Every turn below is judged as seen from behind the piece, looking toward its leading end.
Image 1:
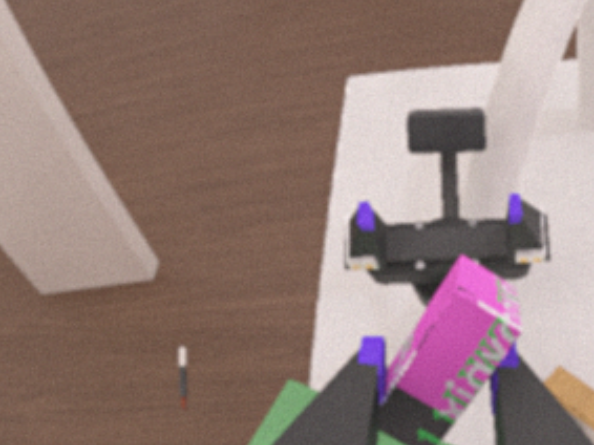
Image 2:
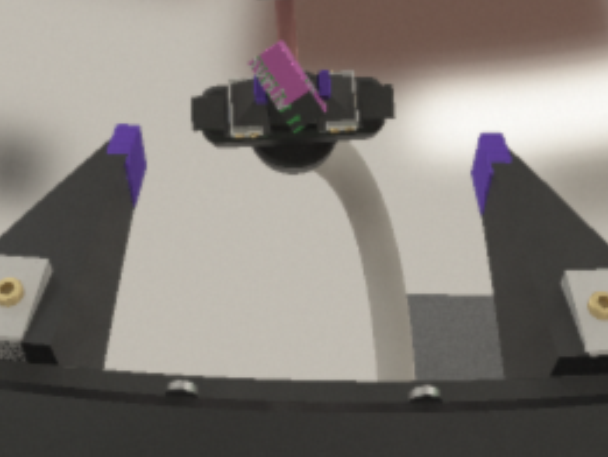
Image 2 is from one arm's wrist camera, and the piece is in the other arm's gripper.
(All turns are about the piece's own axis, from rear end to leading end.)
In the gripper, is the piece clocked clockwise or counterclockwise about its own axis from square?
clockwise
